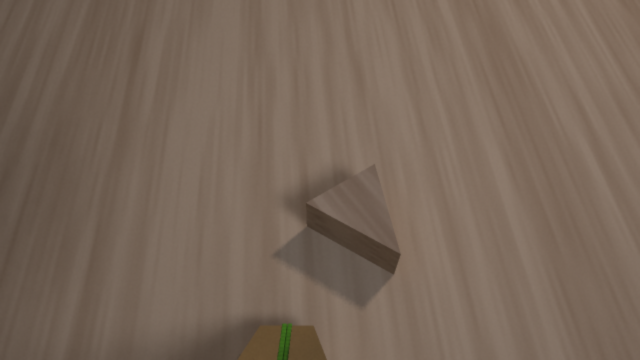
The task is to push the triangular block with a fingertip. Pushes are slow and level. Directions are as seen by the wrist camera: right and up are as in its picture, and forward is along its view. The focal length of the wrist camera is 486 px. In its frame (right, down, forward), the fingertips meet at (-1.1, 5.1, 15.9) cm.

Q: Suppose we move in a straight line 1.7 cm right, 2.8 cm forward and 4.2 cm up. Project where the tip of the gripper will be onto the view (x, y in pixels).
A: (335, 204)

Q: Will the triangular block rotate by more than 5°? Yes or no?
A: Yes

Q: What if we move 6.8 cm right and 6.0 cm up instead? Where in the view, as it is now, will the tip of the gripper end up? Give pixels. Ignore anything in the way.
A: (494, 154)

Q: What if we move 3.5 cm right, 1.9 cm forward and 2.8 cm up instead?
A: (386, 243)

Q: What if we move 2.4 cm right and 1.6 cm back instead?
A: (364, 354)

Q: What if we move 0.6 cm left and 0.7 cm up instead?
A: (268, 313)
